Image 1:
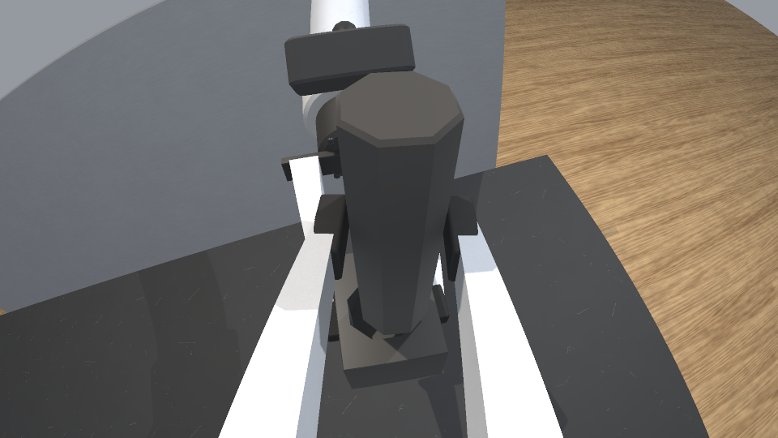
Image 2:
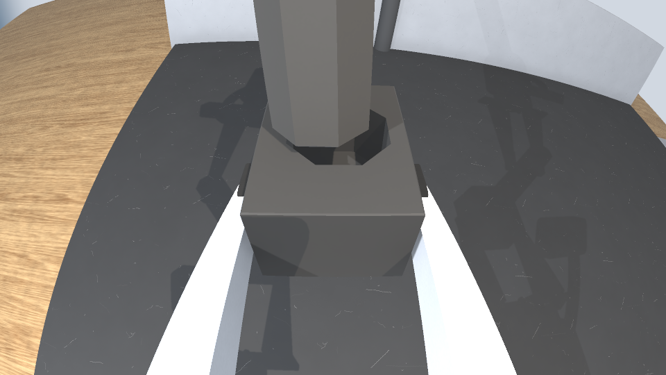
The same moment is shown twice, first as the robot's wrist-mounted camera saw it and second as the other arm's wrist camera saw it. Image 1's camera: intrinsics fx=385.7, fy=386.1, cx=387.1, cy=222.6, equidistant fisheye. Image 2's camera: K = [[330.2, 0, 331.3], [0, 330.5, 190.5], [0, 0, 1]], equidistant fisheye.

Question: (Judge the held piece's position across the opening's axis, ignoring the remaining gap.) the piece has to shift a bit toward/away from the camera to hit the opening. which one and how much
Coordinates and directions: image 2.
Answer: toward, 1.7 mm
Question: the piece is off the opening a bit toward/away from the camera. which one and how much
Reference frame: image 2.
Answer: away, 1.7 mm
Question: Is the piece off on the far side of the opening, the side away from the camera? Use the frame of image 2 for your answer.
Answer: Yes
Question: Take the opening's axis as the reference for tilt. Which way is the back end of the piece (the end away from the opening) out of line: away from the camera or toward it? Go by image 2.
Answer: Away from the camera
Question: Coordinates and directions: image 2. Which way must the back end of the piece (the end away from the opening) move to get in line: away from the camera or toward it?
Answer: Toward it
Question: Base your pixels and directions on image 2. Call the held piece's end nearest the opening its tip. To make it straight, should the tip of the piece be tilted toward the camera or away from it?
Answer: The tip should be tilted 2° away from the camera.
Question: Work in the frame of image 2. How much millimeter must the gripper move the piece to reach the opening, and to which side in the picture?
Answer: 5.4 mm to the right
